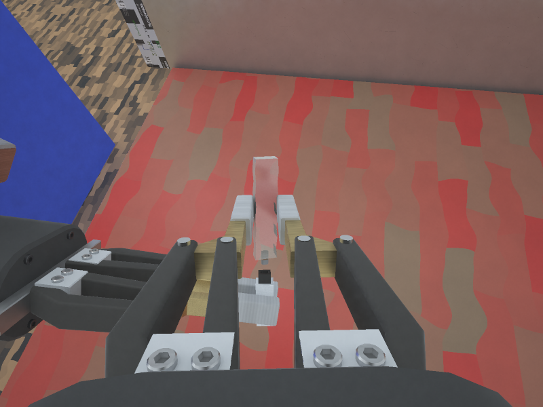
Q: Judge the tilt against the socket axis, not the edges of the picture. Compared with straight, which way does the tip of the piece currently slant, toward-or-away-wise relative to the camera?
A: Away from the camera

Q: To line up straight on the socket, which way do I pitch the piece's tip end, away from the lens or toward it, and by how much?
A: Toward the lens, 6°

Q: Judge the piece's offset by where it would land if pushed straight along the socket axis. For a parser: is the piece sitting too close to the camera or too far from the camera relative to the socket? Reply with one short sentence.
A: It is too far from the camera.
